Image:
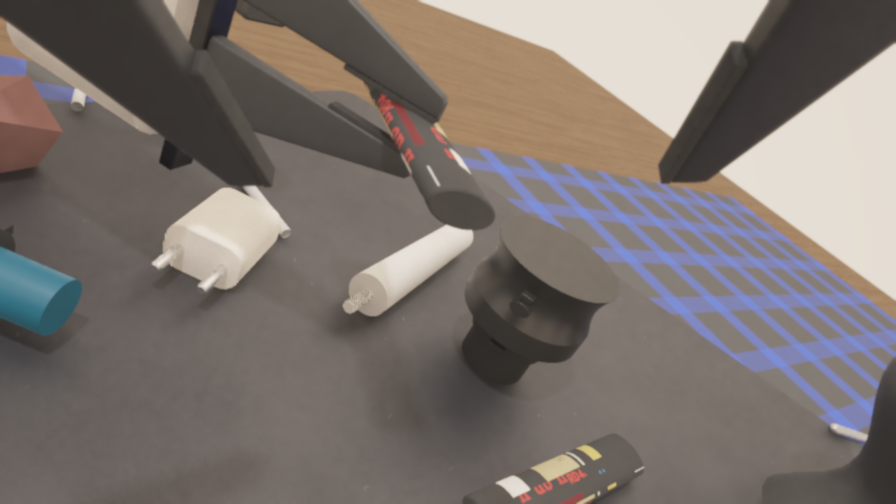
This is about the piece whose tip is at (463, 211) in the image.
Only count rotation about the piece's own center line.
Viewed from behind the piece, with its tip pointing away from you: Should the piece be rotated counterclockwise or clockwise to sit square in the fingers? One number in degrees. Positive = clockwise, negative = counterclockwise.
8

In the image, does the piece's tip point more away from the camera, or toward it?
Toward

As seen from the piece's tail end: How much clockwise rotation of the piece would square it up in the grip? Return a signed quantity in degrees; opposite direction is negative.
8

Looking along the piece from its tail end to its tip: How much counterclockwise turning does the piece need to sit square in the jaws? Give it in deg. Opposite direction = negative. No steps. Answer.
-8

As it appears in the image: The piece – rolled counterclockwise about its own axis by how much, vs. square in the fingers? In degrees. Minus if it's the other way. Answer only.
-8
